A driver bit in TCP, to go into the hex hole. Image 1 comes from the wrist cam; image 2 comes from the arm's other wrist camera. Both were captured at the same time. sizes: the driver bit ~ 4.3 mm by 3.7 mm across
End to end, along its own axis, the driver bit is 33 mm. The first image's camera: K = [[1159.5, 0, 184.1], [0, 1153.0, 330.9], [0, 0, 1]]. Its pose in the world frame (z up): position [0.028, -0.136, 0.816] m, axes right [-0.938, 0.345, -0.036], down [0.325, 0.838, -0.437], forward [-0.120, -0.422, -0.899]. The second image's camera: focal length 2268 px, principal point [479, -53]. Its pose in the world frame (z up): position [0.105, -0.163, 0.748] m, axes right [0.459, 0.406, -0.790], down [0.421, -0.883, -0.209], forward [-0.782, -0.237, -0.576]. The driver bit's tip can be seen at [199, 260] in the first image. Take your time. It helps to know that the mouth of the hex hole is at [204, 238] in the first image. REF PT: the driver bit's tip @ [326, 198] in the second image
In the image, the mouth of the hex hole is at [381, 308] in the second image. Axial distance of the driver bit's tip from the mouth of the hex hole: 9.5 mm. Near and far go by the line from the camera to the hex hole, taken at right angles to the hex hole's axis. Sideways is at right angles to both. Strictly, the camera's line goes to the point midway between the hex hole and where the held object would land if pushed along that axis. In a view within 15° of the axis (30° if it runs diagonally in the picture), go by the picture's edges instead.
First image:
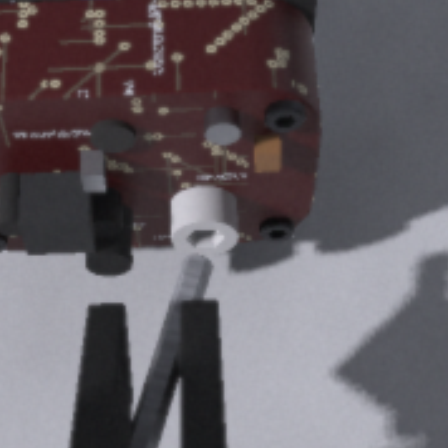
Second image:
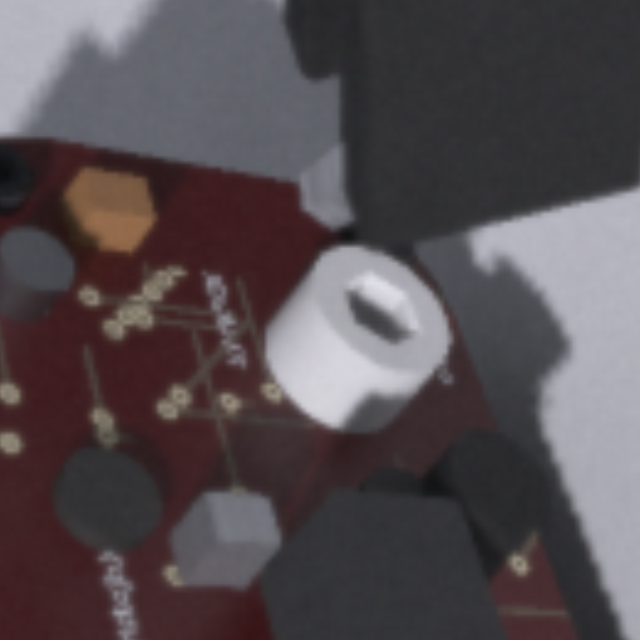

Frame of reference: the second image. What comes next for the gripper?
Swing the driver bit's rear end 10° left and 14° farther from the camera, pivoting on its tip. Shift the driver bit 0.007 m right and 0.008 m farther from the camera. Then slide it straight in.
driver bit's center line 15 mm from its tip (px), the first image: [170, 354]
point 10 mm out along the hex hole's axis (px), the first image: [207, 297]
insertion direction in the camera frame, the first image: [-0.03, -0.90, 0.44]
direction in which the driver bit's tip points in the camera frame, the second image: [-0.57, 0.48, 0.66]
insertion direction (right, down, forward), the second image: [-0.53, 0.70, 0.47]
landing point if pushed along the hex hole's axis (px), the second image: [247, 300]
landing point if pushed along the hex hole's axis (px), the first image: [196, 202]
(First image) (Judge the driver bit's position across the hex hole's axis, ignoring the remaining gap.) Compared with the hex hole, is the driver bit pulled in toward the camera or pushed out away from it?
Pulled in
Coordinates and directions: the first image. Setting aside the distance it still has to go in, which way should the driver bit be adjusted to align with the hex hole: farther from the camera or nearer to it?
Farther
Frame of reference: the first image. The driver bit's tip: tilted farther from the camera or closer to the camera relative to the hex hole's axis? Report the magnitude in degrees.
2° farther
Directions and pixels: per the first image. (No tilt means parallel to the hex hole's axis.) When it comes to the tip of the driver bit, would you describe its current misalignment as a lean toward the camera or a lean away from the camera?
Away
